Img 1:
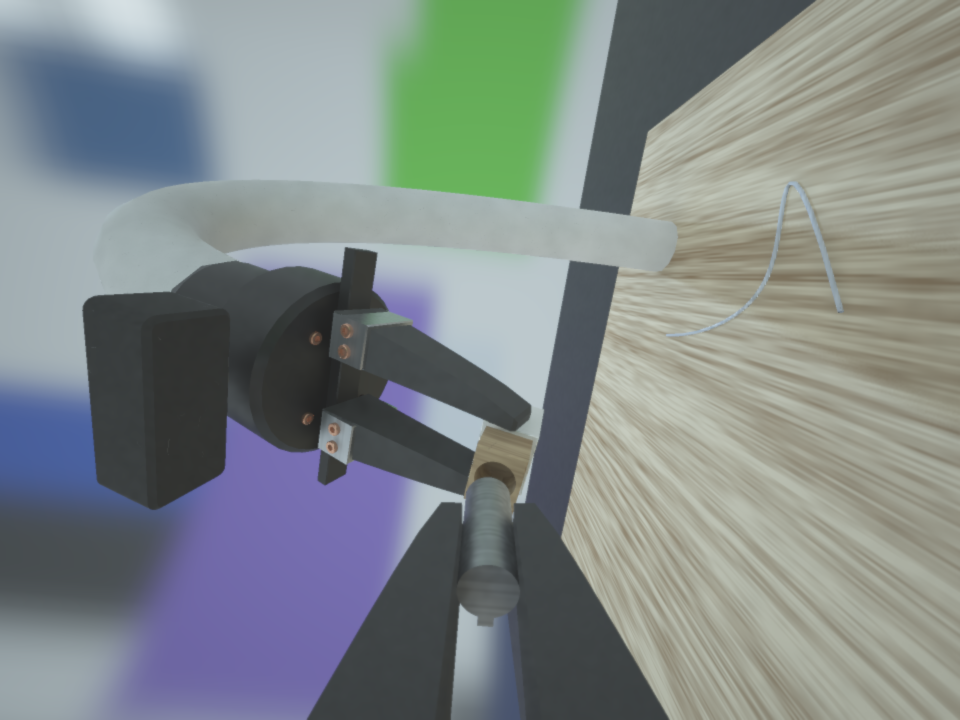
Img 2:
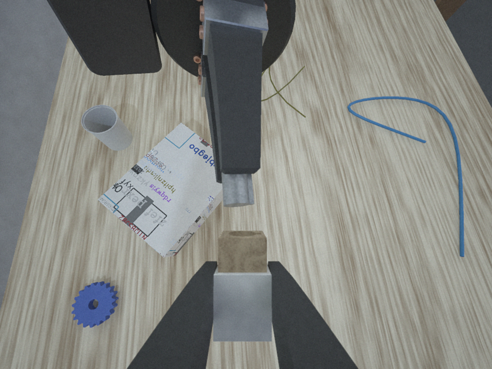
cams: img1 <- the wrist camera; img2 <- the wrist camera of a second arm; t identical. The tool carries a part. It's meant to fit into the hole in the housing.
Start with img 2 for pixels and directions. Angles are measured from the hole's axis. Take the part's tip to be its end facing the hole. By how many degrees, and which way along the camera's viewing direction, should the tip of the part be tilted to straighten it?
11° away from the camera
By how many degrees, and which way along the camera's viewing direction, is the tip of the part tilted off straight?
11° toward the camera
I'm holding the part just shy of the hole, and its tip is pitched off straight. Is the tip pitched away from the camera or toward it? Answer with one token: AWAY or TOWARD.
TOWARD
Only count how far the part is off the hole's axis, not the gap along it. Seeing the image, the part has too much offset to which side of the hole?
The left
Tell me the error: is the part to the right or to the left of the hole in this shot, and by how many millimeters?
To the left, 2.6 millimeters
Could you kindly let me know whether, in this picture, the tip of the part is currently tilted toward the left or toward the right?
The tip is tilted toward the right.
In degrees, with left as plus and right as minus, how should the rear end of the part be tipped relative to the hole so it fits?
-4°
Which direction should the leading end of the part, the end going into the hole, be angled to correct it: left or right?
left
